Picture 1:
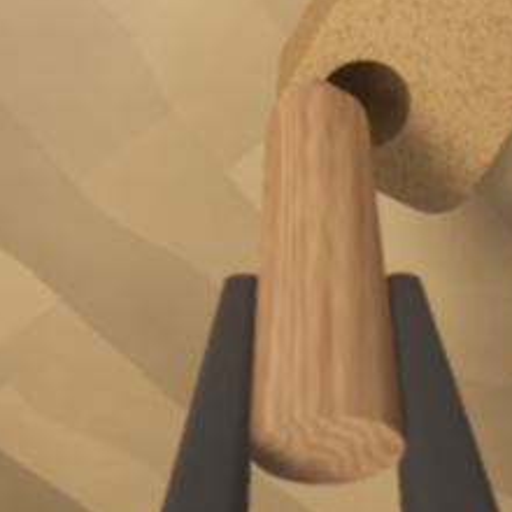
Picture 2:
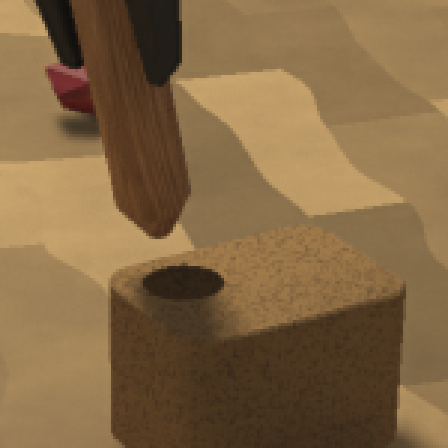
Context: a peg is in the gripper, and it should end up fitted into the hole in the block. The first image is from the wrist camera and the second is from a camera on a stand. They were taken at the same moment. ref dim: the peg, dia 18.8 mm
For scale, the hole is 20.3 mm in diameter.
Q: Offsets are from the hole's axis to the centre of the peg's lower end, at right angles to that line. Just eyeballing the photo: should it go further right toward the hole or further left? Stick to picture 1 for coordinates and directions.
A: It should go further right.

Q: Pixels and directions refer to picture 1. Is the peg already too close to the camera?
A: Yes

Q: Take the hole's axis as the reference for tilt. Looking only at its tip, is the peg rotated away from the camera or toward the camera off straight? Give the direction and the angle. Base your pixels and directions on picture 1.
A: Toward the camera, 18°

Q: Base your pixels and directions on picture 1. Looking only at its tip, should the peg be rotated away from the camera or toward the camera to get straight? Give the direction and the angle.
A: Away from the camera, 18°

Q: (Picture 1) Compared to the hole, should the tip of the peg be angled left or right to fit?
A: Left.

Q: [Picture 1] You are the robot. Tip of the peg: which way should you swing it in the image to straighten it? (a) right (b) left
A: b

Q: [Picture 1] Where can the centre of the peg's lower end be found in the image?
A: [316, 92]

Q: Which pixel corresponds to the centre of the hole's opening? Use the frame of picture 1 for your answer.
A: [363, 105]

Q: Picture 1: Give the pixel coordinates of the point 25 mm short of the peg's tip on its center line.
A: [318, 175]

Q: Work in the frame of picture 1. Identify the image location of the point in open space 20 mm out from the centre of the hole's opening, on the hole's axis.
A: [372, 138]

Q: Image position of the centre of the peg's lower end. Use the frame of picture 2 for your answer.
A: [160, 230]

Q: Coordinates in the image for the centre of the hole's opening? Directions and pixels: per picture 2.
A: [183, 282]

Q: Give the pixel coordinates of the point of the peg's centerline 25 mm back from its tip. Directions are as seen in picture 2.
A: [143, 148]

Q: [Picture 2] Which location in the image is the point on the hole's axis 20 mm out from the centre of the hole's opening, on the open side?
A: [184, 206]

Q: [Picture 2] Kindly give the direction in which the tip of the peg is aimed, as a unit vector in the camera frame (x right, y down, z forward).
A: [0.18, 0.63, 0.76]

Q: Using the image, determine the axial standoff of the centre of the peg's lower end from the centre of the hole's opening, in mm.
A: 9.3

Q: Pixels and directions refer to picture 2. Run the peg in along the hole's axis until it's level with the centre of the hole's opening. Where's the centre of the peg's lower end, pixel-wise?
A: [160, 265]

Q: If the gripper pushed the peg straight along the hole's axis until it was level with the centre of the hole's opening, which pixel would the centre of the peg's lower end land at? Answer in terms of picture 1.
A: [314, 79]

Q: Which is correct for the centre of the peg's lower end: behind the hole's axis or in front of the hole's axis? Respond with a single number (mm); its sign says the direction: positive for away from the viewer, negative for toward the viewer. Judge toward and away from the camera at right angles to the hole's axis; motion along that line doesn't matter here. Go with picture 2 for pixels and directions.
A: 10.1

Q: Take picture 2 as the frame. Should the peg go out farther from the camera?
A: No
